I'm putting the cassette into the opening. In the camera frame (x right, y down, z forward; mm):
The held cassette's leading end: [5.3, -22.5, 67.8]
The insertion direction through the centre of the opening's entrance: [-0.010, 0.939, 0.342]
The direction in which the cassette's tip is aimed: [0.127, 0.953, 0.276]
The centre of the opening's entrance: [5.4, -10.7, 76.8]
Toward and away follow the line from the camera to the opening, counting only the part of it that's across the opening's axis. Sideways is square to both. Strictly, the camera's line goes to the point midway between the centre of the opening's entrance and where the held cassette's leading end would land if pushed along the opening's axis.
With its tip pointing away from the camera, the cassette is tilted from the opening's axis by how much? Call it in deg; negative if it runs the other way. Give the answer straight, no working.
-3
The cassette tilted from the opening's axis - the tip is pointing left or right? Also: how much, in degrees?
right, 8 degrees
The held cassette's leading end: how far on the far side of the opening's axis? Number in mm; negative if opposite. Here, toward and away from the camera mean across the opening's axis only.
-4
